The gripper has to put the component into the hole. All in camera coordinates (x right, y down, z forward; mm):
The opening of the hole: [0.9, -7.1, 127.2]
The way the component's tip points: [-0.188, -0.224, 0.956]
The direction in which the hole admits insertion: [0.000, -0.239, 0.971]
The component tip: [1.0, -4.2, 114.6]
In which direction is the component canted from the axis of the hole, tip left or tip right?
left
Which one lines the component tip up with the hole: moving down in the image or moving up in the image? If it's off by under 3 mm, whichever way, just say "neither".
neither
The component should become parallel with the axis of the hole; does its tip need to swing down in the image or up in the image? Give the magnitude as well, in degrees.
up, 1°
